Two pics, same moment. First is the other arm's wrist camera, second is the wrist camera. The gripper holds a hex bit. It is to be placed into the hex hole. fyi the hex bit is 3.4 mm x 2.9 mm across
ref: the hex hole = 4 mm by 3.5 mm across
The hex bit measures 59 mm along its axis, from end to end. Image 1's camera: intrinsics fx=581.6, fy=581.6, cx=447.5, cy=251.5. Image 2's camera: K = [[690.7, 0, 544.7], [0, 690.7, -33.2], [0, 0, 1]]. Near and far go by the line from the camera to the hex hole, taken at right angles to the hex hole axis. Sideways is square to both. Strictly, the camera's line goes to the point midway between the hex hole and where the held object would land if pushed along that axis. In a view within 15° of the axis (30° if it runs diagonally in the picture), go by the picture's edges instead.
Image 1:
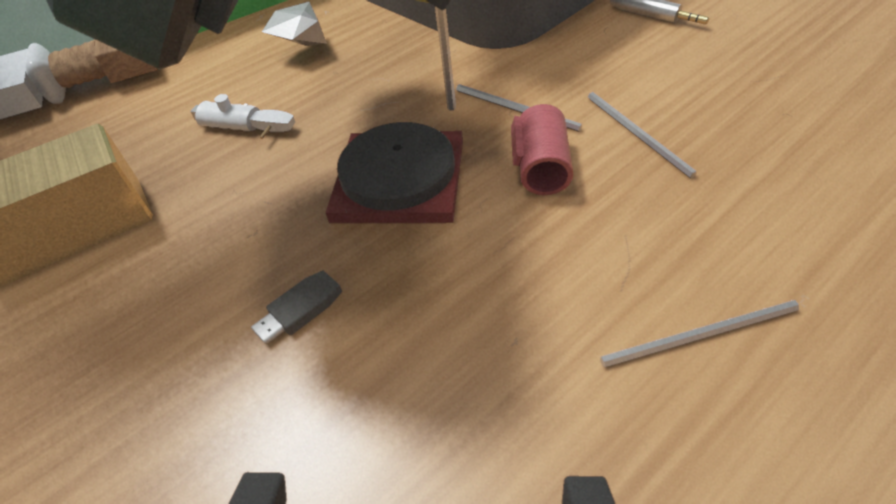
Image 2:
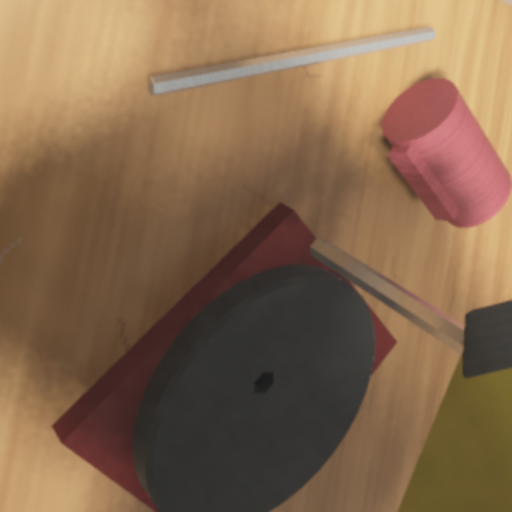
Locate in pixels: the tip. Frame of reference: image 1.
[451, 108]
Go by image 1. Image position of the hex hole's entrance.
[397, 147]
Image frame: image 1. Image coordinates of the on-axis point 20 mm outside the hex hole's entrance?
[387, 101]
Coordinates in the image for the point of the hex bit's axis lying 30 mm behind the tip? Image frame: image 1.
[443, 33]
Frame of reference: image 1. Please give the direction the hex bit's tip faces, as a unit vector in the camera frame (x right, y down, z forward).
[0.10, 0.64, 0.76]
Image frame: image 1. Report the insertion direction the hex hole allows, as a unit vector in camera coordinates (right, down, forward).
[0.10, 0.65, 0.75]
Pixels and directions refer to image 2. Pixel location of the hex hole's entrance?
[263, 382]
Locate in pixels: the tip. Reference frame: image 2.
[317, 246]
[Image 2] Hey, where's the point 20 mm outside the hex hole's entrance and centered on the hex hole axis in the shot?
[326, 443]
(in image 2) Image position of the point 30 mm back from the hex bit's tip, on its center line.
[427, 317]
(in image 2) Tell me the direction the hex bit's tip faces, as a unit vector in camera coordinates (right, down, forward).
[-0.76, -0.08, 0.65]
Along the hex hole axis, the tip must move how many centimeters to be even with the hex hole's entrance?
0.5 cm
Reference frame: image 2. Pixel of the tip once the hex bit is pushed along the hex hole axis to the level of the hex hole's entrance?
[302, 237]
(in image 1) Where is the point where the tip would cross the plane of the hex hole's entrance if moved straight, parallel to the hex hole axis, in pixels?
[453, 119]
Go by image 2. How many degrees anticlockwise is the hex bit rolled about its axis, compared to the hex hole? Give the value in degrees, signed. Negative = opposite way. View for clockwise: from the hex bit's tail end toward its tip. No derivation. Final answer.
+4
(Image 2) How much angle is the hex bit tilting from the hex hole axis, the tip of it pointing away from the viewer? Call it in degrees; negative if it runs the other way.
-1
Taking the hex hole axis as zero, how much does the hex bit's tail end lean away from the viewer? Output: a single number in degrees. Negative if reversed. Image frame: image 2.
+1
